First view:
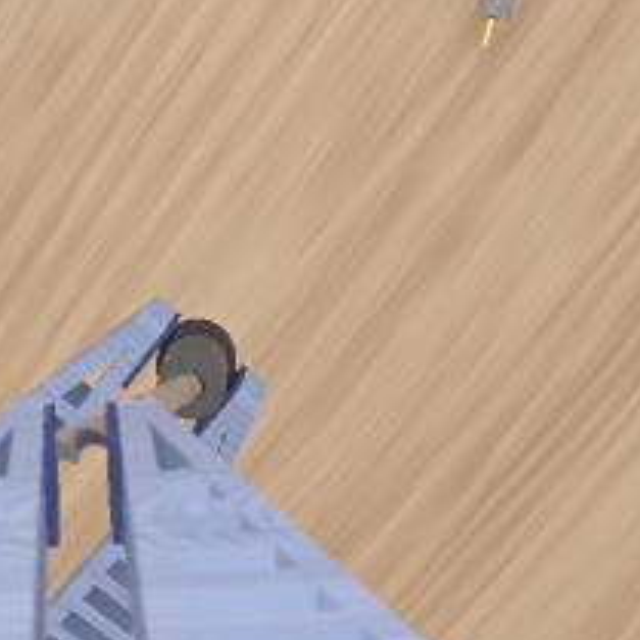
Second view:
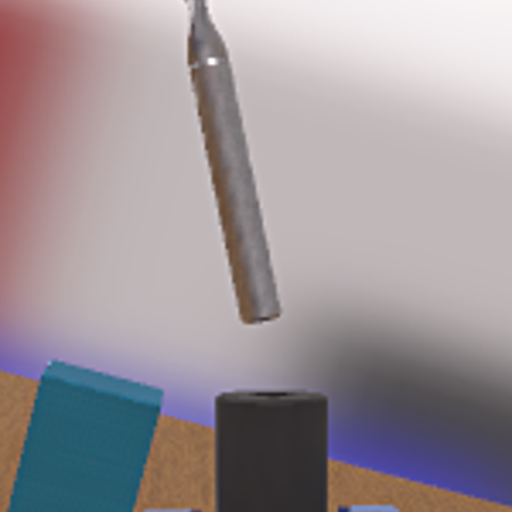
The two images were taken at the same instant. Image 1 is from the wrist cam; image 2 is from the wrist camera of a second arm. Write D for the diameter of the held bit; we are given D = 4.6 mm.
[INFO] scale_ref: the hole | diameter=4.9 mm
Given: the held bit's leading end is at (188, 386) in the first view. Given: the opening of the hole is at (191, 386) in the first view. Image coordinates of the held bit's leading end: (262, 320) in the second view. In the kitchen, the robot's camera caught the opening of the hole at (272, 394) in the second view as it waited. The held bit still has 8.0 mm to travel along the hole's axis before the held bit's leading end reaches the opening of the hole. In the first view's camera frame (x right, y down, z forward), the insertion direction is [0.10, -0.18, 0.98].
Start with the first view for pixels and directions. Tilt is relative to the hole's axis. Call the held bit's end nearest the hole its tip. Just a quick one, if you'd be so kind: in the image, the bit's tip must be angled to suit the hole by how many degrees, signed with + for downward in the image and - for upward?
-6°

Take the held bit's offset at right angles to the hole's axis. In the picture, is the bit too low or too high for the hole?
It's too high in the picture.

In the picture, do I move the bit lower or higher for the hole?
Move it lower in the picture.

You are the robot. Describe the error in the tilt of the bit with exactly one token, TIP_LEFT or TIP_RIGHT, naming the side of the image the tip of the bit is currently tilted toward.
TIP_RIGHT

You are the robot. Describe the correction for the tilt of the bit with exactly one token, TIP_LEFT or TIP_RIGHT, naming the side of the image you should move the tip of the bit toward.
TIP_LEFT
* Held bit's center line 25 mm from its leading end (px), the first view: (150, 406)
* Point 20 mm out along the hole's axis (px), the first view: (185, 415)
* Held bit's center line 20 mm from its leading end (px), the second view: (225, 142)
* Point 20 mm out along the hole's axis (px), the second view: (273, 211)
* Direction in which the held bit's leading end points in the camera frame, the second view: [0.20, 0.97, 0.13]
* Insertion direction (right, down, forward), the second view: [-0.01, 0.99, 0.10]
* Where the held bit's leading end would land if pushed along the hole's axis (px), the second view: (261, 393)
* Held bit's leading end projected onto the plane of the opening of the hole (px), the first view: (191, 376)

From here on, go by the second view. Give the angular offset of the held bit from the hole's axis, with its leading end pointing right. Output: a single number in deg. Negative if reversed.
12

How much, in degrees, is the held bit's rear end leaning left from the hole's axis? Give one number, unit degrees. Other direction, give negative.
12

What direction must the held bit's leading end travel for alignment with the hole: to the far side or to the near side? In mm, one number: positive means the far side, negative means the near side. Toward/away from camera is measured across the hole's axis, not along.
-1

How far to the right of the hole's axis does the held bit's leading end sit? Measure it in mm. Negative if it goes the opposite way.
-1

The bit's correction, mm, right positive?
1 mm
